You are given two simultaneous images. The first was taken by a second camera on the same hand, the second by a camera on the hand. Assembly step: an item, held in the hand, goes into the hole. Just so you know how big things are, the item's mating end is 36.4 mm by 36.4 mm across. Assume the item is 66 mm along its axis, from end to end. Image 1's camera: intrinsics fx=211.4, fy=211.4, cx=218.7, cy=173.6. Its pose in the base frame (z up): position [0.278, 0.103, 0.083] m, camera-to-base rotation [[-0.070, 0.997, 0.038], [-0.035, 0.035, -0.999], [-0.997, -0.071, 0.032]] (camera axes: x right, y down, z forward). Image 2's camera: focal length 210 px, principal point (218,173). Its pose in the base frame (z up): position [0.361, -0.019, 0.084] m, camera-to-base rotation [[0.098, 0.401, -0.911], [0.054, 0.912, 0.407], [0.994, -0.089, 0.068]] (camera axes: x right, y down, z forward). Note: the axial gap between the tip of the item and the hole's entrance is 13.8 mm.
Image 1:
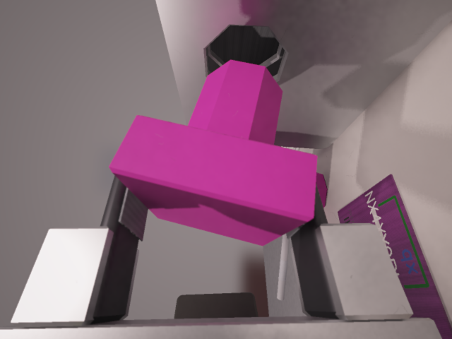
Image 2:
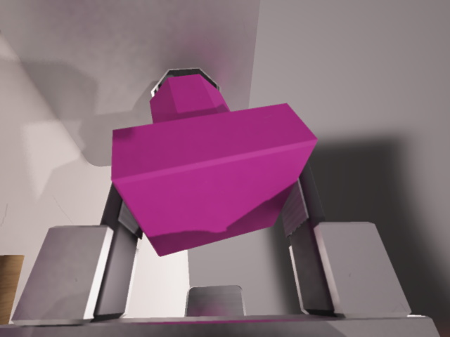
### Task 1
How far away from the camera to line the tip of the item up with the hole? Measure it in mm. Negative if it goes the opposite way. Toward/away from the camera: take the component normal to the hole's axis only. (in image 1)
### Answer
-4.8
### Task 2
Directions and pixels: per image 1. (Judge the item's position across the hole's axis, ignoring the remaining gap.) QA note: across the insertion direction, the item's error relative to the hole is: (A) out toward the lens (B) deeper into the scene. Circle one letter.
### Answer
B
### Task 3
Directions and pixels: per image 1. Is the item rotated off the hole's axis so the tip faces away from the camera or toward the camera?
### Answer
Away
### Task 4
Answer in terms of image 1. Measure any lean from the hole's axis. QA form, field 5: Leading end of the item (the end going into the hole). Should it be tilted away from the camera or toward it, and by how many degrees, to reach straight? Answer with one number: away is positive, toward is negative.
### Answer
-4°
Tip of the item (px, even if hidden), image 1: (242,93)
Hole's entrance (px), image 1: (243,65)
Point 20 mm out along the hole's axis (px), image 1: (242,96)
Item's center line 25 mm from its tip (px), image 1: (232,133)
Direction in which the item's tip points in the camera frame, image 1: [0.25, -0.87, 0.42]
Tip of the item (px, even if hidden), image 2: (186,107)
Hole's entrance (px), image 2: (188,102)
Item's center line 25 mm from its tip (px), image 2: (196,137)
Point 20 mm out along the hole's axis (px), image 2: (188,121)
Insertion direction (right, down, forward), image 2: [-0.11, -0.74, 0.67]
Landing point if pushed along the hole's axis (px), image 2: (186,95)
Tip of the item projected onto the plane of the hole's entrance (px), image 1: (243,73)
